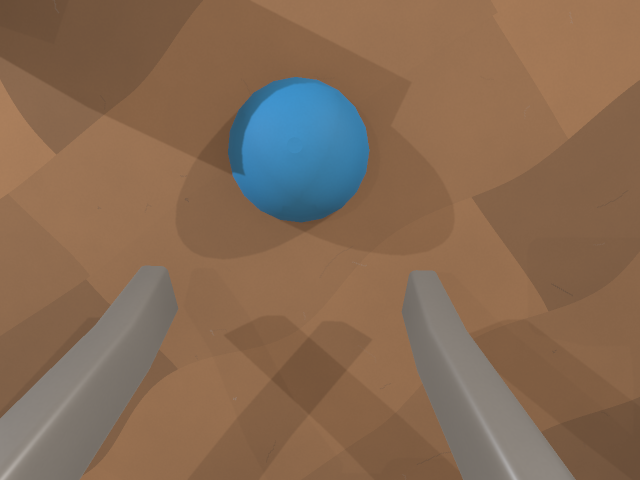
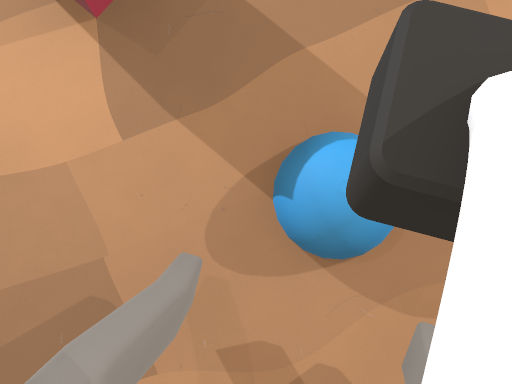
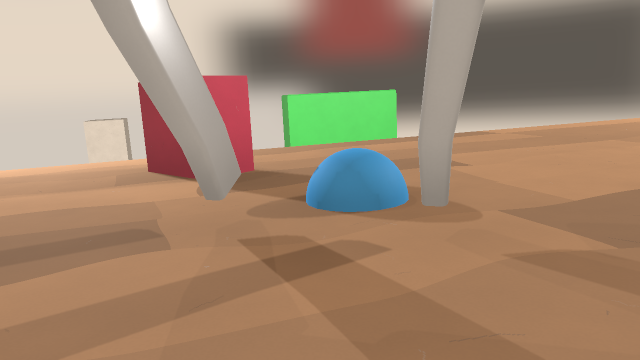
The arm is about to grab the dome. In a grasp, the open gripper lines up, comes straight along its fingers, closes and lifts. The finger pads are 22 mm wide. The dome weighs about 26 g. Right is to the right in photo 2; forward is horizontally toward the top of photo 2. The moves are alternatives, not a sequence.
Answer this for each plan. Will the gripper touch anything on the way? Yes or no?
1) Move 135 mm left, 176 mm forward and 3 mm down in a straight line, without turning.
Yes
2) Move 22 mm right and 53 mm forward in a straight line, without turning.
No
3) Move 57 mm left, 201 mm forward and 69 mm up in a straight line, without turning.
Yes
